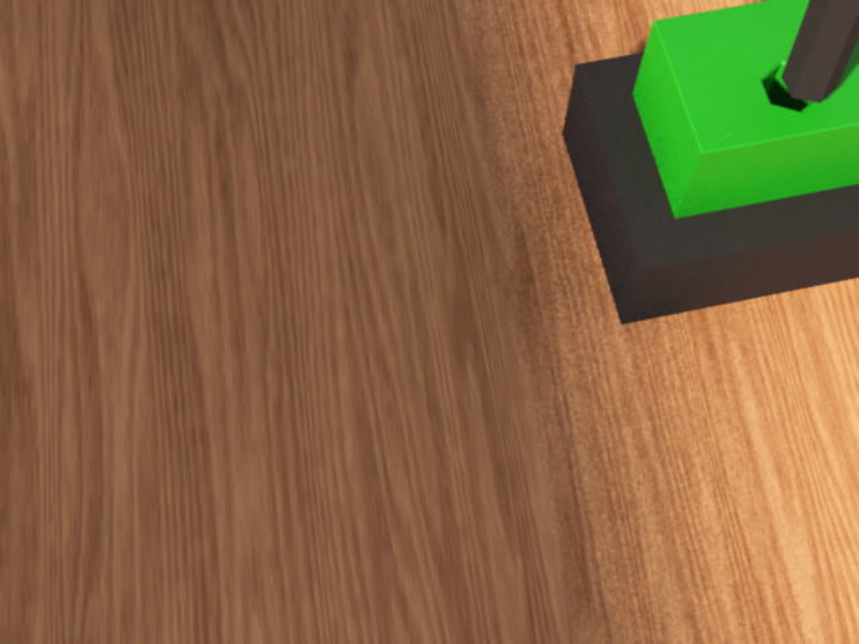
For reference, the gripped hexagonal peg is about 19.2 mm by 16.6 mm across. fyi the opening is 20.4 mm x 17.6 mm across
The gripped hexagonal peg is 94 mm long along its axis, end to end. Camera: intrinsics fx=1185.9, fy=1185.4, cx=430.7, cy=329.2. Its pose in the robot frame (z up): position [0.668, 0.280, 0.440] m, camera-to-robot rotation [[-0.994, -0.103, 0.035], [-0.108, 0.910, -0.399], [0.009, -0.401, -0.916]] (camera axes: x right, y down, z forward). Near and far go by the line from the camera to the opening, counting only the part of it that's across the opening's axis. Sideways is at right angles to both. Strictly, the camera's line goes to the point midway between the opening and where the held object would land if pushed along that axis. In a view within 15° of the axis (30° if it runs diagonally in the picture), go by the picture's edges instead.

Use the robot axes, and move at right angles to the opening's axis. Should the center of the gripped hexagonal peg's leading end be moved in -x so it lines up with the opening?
no
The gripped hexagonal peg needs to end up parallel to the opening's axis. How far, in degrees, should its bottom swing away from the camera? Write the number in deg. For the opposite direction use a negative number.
+5
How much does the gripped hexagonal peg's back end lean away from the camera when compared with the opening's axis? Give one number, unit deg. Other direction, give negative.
+5
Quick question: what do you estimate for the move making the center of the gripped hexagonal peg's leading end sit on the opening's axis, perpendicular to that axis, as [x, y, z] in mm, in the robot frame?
[5.2, -0.3, 0.0]
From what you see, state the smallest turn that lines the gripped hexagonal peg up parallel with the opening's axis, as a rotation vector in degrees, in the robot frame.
[-6, -1, 0]
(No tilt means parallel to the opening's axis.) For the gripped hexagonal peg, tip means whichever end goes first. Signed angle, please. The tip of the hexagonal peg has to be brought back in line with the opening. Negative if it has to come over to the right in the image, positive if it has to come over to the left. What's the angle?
4°
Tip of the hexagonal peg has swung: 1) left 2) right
2
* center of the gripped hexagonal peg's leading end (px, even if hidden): [807, 84]
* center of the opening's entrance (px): [791, 86]
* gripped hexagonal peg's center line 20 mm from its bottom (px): [824, 44]
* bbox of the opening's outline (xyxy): [763, 63, 818, 109]
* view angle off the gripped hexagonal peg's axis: 45 degrees
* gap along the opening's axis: 2.1 mm
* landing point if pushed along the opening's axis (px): [806, 88]
